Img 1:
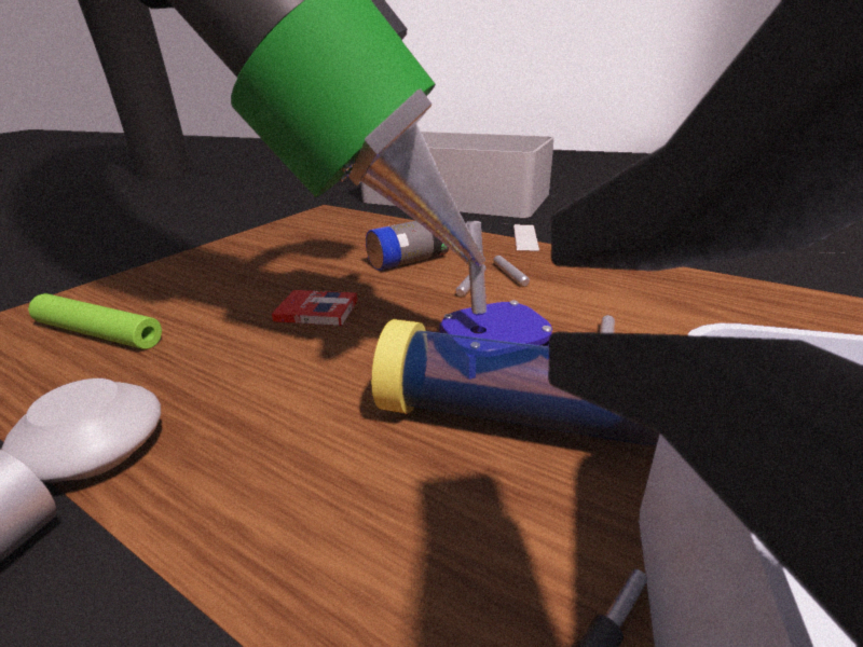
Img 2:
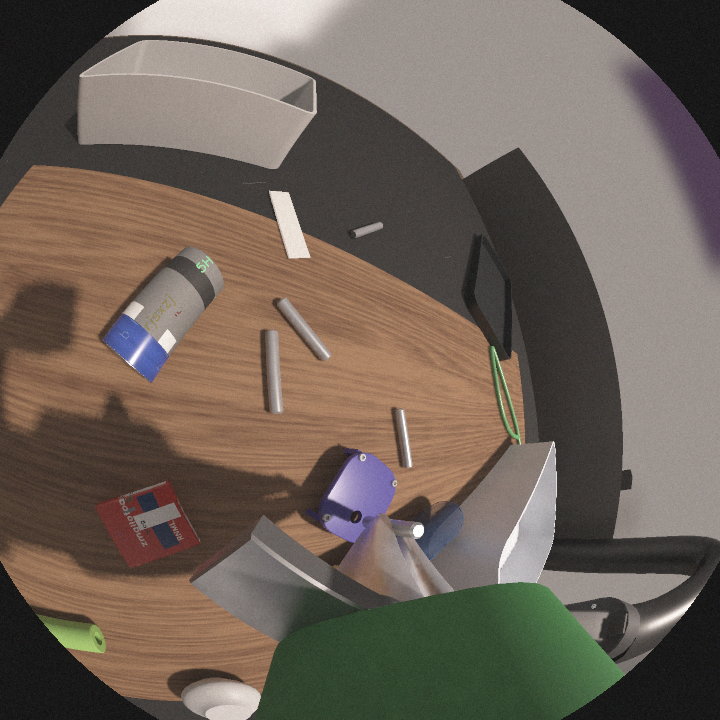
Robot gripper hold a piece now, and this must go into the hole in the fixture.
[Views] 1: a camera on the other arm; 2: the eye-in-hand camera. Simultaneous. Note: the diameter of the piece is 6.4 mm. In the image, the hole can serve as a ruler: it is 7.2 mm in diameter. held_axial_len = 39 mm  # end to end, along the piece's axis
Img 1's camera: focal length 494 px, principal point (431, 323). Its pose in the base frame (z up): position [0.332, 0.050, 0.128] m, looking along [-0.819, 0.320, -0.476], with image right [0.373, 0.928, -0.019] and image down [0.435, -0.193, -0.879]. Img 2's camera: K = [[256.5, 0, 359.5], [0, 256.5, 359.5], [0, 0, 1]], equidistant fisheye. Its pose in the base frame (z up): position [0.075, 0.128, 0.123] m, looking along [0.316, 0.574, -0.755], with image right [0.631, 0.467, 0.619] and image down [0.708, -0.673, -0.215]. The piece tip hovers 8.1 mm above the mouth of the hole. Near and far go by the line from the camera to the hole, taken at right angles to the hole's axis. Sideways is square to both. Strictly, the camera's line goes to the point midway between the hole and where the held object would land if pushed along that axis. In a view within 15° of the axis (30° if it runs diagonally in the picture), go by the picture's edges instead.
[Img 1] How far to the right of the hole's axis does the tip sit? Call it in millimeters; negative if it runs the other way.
0.2
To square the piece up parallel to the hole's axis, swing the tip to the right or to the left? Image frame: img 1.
left
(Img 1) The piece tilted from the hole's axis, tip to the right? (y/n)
yes
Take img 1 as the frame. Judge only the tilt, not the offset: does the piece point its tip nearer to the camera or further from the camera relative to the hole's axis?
nearer
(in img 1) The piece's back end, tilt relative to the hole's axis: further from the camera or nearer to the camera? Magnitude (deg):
further, 16 deg
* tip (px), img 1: (479, 314)
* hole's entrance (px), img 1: (478, 329)
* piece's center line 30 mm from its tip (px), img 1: (474, 243)
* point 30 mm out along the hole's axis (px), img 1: (480, 265)
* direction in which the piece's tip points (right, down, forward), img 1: [0.09, 0.98, 0.20]
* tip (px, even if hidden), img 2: (367, 522)
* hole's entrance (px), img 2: (356, 517)
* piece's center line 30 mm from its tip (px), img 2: (403, 528)
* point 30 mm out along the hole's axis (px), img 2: (400, 533)
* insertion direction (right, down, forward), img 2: [-0.62, 0.21, 0.76]
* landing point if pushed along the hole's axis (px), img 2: (356, 517)
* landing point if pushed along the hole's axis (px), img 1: (478, 330)
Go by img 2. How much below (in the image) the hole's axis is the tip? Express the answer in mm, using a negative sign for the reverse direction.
0.2
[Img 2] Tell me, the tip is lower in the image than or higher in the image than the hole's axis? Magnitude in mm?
lower, 0.2 mm
